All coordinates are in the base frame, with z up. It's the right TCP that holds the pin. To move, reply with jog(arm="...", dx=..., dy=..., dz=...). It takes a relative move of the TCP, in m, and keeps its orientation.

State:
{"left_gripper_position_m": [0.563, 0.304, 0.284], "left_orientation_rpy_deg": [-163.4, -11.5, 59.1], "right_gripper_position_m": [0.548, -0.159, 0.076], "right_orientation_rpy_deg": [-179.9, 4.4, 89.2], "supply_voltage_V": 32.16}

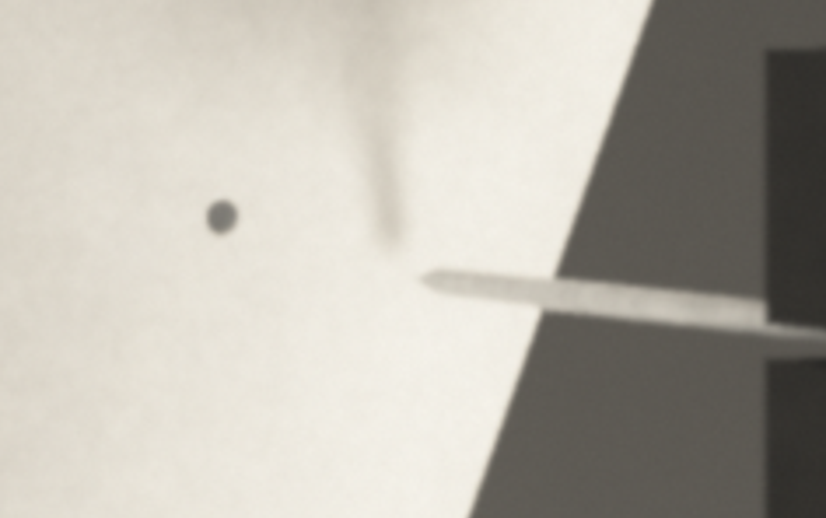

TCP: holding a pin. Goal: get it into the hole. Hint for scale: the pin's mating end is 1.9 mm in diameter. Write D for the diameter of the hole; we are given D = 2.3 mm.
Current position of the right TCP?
[0.548, -0.159, 0.076]
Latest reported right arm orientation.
[-179.9, 4.4, 89.2]
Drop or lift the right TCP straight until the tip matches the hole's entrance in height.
jog(arm="right", dx=0.000, dy=0.000, dz=-0.002)
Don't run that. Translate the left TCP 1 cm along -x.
jog(arm="left", dx=-0.010, dy=0.000, dz=0.000)
